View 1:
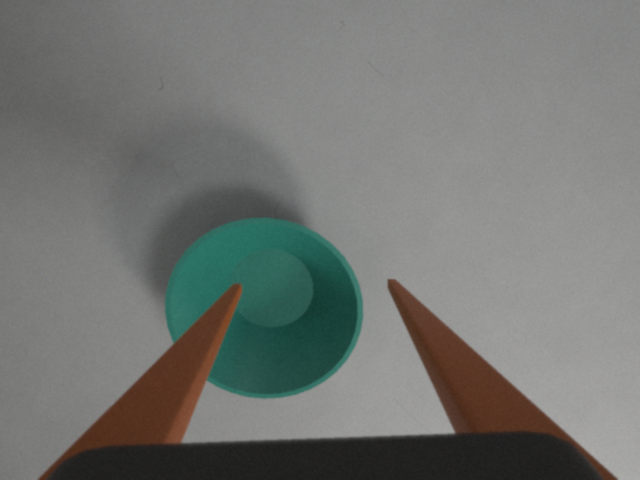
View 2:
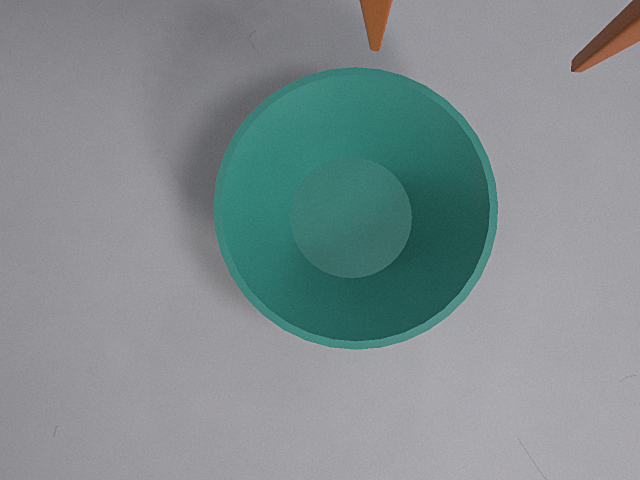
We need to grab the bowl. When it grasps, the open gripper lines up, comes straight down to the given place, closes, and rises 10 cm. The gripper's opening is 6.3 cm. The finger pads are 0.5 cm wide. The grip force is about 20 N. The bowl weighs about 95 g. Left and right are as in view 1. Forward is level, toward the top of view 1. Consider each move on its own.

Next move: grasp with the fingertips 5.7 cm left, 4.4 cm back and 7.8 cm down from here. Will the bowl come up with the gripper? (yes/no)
no

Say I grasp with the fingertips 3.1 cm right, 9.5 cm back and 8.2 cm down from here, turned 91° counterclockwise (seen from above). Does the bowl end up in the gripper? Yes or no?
No

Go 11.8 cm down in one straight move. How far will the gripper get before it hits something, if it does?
About 8.1 cm

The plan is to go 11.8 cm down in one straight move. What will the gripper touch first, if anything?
The bowl
